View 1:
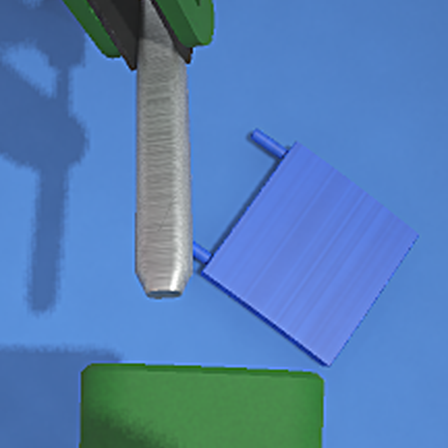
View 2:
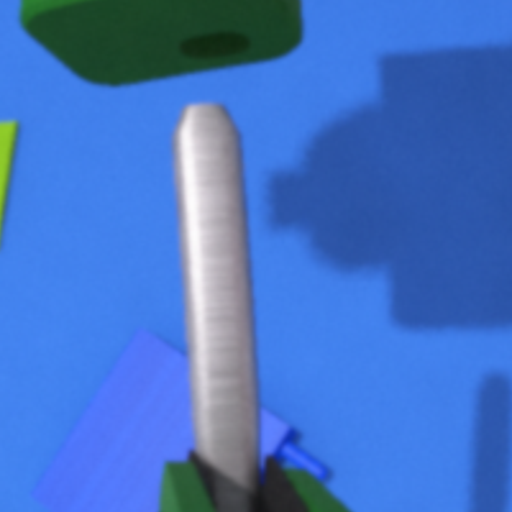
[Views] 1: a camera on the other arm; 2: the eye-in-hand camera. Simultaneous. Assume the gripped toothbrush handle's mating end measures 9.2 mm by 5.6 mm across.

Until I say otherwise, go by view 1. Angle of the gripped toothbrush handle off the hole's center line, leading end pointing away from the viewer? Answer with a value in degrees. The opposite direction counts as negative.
-14
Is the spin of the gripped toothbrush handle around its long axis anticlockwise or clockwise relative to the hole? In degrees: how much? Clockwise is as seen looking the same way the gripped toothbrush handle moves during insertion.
clockwise, 19 degrees
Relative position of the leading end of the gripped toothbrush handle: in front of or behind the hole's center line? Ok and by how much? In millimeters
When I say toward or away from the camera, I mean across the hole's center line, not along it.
in front, 4.5 mm
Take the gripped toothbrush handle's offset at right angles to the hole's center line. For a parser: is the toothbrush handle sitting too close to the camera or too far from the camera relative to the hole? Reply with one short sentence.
It is too close to the camera.
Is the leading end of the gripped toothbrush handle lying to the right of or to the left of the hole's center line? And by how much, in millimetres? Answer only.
right, 0.5 mm
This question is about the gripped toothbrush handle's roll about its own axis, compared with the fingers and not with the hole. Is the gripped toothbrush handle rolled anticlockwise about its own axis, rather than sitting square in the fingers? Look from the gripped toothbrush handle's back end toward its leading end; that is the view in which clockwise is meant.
yes
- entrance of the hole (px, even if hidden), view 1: (159, 371)
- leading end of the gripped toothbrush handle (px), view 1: (164, 294)
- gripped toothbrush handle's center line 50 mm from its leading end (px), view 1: (160, 45)
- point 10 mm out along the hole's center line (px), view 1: (160, 308)
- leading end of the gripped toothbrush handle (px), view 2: (203, 106)
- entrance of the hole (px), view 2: (214, 45)
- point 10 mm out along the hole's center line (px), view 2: (215, 109)
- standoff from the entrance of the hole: 11.7 mm
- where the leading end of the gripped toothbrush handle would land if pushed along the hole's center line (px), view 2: (202, 30)
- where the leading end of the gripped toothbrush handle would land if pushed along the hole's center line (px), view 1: (162, 369)
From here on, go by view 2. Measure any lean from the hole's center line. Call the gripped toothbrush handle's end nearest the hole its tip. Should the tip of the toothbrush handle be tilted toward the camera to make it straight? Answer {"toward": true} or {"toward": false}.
{"toward": false}
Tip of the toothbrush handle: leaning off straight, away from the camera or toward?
Toward
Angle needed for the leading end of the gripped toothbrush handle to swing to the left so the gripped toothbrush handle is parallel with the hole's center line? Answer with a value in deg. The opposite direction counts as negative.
-4
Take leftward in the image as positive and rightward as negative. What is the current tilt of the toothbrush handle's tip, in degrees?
4°
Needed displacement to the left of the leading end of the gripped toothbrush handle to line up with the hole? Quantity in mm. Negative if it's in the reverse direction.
-1.7
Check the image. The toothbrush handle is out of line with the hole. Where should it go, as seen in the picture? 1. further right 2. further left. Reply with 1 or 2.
1
